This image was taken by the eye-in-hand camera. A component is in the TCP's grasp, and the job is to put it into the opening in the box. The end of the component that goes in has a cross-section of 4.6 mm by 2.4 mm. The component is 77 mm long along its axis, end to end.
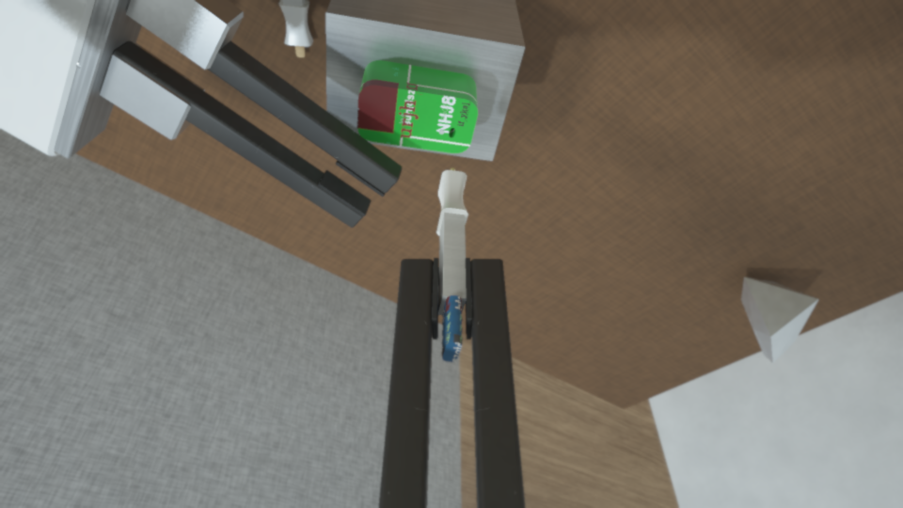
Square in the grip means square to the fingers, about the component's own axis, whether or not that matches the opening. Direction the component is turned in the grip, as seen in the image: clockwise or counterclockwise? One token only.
clockwise
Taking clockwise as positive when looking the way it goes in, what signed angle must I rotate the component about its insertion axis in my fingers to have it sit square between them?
-10°
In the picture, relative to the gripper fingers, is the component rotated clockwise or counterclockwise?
It's rotated clockwise.
